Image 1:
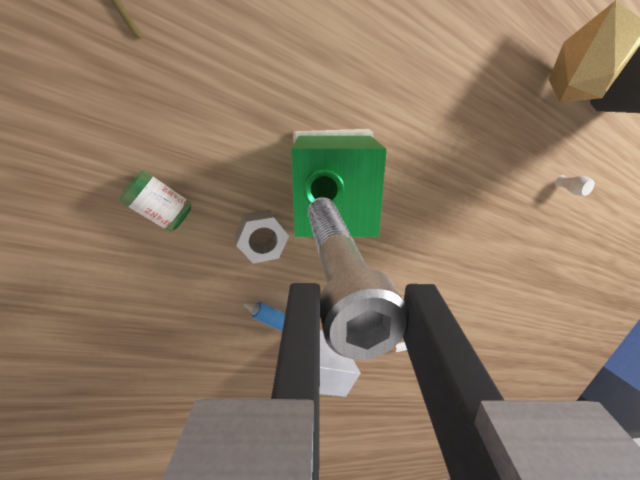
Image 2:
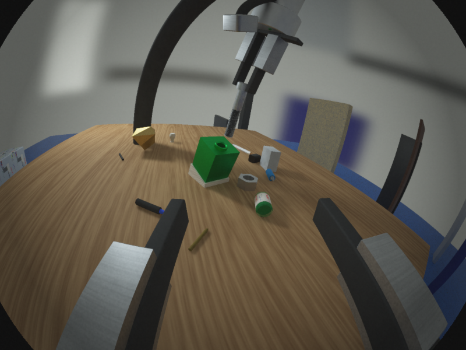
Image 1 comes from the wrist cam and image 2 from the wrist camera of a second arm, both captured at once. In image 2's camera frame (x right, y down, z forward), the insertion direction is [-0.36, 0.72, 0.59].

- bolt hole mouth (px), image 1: (324, 190)
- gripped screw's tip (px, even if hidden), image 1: (321, 210)
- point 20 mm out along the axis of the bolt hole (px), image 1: (324, 200)
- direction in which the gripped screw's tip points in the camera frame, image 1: [-0.13, -0.41, 0.90]
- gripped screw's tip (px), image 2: (228, 136)
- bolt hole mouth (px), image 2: (221, 144)
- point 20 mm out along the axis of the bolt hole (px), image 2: (225, 135)
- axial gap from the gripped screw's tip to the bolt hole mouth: 19.4 mm
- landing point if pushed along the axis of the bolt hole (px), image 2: (224, 144)
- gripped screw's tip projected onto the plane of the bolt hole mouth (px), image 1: (321, 199)
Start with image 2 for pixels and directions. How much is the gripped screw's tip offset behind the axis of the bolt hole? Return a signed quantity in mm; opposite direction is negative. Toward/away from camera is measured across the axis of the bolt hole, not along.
3.2
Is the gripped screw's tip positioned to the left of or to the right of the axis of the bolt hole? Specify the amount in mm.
5.1 mm right
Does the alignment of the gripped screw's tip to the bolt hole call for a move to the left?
yes
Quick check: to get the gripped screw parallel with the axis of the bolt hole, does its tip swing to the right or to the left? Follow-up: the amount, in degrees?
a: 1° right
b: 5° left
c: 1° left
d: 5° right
b
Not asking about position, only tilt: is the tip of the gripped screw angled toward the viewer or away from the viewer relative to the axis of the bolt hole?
toward
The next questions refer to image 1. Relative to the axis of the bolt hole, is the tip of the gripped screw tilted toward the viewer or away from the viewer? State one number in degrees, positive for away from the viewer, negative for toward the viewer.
0
